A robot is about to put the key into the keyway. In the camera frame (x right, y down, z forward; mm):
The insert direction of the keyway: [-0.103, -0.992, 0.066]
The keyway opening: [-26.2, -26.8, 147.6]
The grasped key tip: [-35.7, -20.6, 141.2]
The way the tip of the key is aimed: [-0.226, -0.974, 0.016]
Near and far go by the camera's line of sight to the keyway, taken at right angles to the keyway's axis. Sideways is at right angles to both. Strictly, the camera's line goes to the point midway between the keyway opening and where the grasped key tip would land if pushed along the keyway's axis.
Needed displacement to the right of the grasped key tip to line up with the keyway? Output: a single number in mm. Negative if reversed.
11.1
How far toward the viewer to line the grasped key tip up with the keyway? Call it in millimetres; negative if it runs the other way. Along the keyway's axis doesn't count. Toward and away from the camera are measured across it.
-4.0
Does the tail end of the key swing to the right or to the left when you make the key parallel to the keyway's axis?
Left
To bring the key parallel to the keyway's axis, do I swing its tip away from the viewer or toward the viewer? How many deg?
1° away
